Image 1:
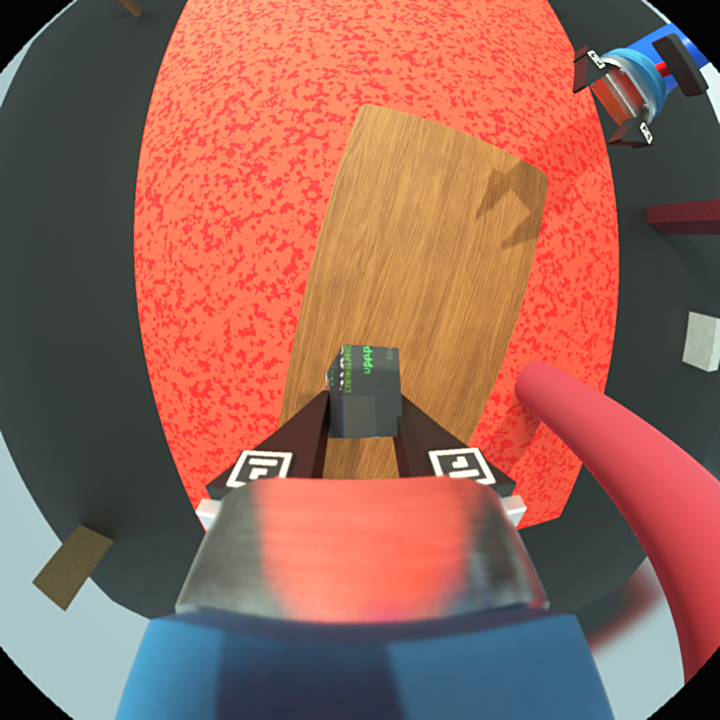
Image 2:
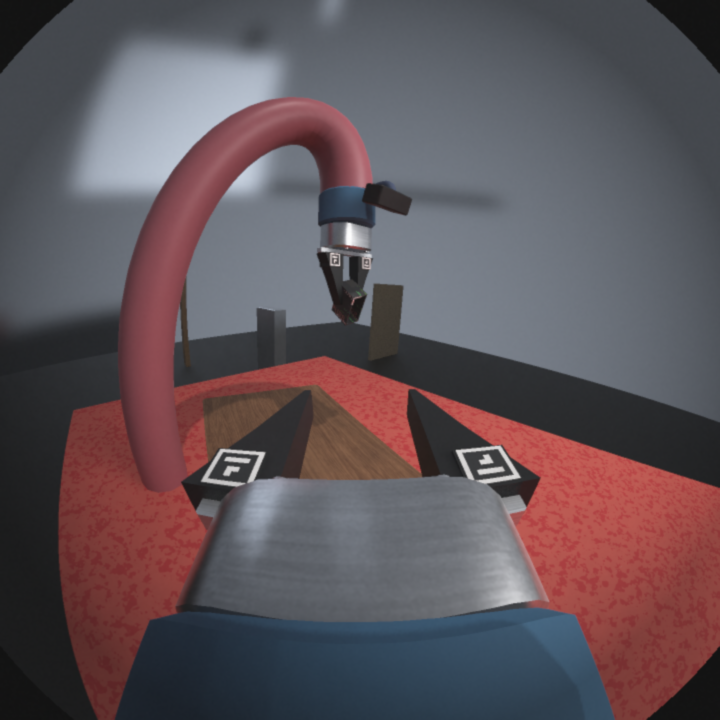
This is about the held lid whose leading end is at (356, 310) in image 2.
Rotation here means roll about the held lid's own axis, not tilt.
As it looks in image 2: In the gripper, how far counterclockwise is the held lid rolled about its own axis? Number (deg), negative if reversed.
14
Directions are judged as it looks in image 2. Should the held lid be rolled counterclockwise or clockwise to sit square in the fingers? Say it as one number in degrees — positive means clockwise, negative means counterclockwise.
14
